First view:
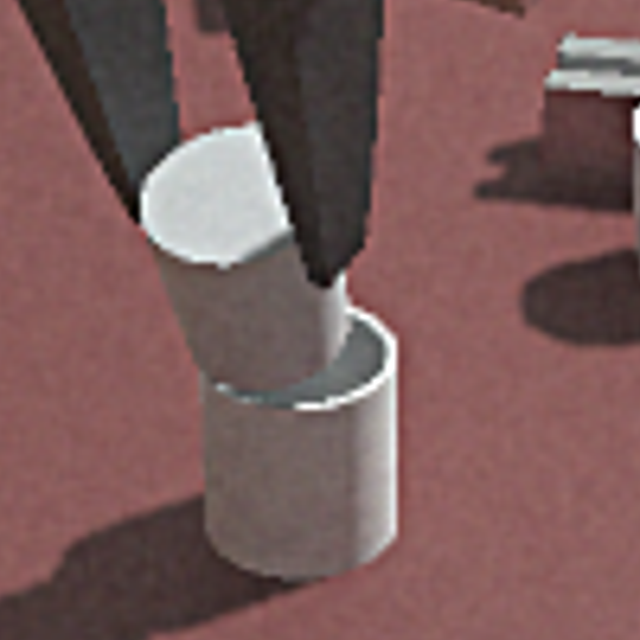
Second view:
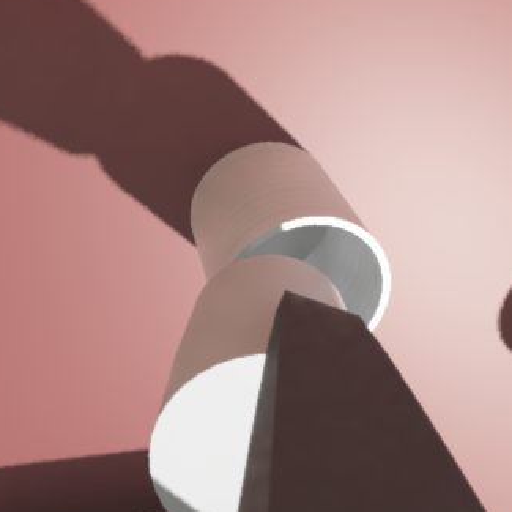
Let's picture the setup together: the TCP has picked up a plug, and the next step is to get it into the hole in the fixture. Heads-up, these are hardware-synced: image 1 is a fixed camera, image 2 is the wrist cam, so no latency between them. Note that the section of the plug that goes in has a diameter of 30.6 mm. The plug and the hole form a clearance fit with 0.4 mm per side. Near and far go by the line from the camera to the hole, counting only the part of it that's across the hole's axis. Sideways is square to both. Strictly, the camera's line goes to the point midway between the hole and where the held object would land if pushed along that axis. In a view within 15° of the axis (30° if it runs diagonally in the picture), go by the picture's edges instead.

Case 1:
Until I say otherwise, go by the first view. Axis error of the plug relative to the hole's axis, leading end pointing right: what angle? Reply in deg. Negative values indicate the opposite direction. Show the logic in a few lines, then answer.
Leading end at (268, 333)
30 mm back along its center line: (240, 201)
If it were straight, that would be at (263, 177)
The difference has a component of 23.9 px left
At about 6.18 px/mm, that's 23.9 / 6.18 = 3.9 mm
Its tail end leans asin(3.9 / 30) = 7° that way, so its leading end points right
Answer: 7
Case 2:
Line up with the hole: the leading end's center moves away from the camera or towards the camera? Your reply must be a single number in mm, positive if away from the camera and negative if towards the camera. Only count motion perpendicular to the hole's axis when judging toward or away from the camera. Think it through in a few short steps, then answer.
The first view: leading end at (268, 333), hole at (297, 353)
The second view: leading end at (269, 325), hole at (305, 297)
Let g be the gap along the axis, d the offset away from the first view's camera, and s the offset to the right in the first view
s ≈ -4.9 mm
In the first view it looks 3.6 mm out along the axis: 0.84 g + 0.54 d = 3.6
In the second view it looks -7.8 mm across the axis (right is positive): 0.99 d - 0.16 s = -7.8
Solving: g = 9.9 mm, d = -8.7 mm
Answer: 8.7
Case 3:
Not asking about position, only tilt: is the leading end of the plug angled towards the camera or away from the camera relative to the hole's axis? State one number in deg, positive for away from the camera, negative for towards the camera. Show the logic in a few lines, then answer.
If it were straight, the plug would be seen about 57° from end-on
It's seen about 46° from end-on
Its tail end leans 57 - 46 = 11° towards the camera, so its leading end points away from the camera
Answer: 11
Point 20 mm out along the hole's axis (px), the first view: (295, 253)
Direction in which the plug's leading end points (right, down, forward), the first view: [0.15, 0.64, 0.75]
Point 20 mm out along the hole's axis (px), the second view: (340, 368)
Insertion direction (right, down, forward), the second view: [-0.23, -0.31, 0.92]
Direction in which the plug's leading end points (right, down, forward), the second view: [0.00, -0.25, 0.97]
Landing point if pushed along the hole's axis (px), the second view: (256, 292)
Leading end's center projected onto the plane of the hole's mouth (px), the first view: (269, 382)
